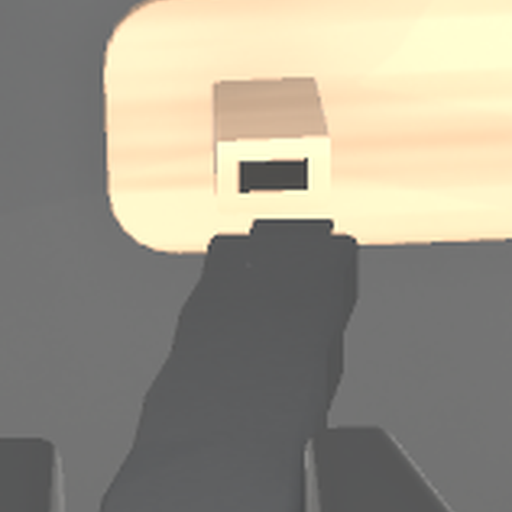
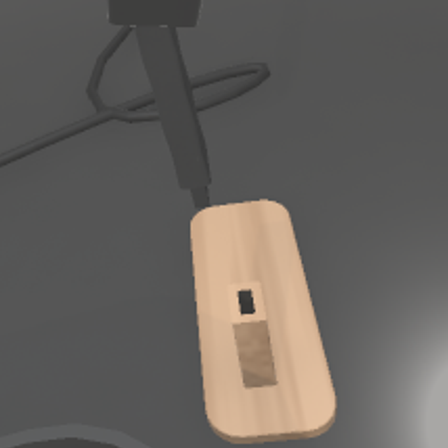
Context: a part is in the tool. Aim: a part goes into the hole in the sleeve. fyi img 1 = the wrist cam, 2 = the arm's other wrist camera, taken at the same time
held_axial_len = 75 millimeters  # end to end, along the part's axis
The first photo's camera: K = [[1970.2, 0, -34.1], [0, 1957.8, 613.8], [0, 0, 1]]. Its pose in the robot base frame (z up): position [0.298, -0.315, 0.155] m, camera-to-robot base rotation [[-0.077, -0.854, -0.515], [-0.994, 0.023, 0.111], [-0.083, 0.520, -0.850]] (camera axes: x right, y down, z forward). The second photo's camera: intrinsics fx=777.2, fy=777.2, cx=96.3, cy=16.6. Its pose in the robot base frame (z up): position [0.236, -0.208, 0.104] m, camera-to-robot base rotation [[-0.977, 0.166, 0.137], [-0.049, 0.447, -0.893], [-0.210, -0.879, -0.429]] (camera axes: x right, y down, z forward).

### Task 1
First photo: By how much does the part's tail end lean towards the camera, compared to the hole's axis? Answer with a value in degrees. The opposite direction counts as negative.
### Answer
+4
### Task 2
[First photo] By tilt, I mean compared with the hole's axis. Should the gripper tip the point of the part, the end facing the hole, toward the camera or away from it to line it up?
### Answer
Toward the camera
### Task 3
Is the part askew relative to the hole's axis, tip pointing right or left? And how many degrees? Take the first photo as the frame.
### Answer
8° right
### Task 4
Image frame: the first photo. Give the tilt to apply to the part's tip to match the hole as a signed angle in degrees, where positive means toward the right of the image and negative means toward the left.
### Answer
-8°
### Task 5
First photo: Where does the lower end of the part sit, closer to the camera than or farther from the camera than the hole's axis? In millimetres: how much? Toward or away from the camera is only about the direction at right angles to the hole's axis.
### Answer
4.7 mm closer
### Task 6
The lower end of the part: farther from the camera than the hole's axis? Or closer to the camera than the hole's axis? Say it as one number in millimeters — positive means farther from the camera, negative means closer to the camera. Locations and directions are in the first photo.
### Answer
-4.7
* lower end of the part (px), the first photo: [293, 235]
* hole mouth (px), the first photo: [273, 175]
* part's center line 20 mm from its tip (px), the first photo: [265, 326]
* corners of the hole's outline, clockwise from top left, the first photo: [238, 161], [308, 158], [308, 189], [238, 192]
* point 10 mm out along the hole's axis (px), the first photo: [279, 213]
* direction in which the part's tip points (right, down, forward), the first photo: [0.23, -0.48, 0.85]
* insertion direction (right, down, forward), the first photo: [0.08, -0.52, 0.85]
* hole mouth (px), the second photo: [246, 301]
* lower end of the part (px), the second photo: [201, 195]
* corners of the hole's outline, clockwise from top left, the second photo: [237, 290], [251, 289], [255, 313], [240, 314]
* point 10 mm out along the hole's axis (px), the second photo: [239, 265]
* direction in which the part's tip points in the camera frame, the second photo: [0.26, 0.79, 0.55]
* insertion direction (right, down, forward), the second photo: [0.21, 0.88, 0.43]
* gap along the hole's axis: 28.1 mm
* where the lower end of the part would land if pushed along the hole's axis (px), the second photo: [222, 304]
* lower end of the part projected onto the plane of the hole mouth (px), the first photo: [275, 124]
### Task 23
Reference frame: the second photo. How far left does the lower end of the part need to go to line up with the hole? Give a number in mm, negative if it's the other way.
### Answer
-4.8
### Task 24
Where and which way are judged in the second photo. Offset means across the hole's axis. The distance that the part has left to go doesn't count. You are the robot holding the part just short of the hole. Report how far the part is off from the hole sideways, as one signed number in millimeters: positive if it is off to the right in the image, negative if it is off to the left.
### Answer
-4.8 mm
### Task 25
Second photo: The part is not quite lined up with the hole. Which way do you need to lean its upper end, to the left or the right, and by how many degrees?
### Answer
To the right, 3°
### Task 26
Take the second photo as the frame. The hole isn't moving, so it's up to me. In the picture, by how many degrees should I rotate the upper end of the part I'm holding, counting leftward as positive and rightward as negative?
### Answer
-3°
